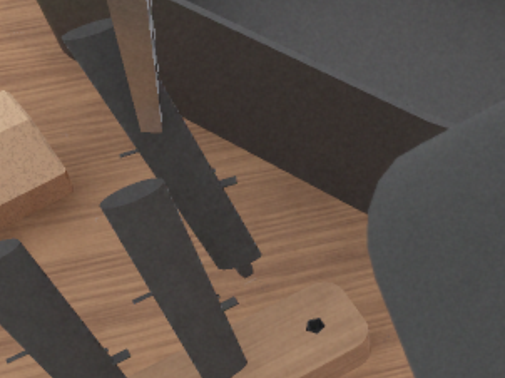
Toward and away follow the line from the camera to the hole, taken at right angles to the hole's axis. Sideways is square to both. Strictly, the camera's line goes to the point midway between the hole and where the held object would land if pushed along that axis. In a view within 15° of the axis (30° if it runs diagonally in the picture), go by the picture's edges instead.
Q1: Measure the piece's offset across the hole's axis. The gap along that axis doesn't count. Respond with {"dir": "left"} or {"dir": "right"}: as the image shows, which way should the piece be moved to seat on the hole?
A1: {"dir": "right"}
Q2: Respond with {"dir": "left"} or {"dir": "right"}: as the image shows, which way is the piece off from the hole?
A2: {"dir": "left"}
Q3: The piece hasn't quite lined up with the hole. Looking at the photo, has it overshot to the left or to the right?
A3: It has overshot to the left.
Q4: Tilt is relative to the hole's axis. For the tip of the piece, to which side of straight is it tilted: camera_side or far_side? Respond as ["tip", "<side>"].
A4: ["tip", "camera_side"]
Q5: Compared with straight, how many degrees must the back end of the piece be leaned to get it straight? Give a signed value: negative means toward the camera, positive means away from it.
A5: -5°
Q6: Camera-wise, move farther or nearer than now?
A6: Nearer
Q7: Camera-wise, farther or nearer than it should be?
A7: Farther
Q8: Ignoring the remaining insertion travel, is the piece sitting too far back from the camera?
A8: Yes.
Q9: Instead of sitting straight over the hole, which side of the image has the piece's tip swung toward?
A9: Right
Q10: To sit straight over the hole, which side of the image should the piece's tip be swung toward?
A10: Left
